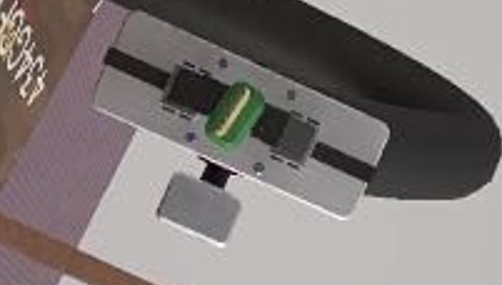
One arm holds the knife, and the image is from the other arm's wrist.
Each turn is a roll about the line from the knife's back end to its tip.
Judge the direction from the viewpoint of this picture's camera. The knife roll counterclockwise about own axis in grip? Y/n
no
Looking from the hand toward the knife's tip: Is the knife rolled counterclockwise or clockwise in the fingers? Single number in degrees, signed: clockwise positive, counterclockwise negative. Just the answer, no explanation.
-9.6
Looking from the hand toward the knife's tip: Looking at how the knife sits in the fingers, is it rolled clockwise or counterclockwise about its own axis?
counterclockwise
